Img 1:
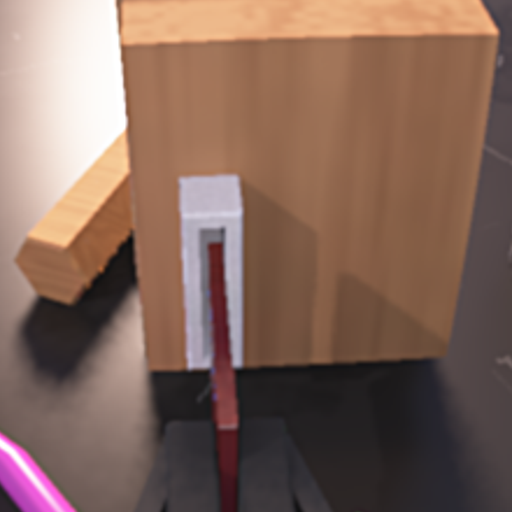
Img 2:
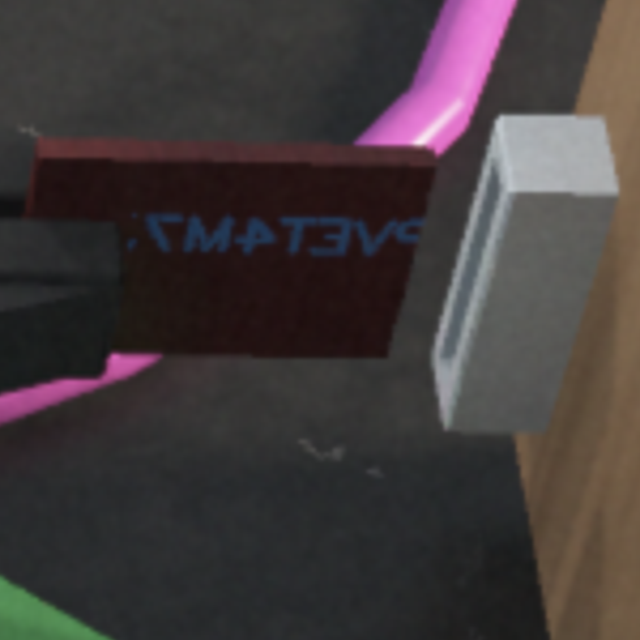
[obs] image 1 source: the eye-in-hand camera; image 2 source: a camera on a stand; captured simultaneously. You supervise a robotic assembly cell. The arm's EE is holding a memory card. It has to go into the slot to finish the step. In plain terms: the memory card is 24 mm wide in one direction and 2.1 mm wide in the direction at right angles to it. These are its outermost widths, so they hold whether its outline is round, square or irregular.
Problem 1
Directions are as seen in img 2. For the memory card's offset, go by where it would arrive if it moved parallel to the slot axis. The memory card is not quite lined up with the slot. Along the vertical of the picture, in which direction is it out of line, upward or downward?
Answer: Upward
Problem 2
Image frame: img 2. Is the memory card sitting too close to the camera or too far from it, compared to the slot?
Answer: Too close
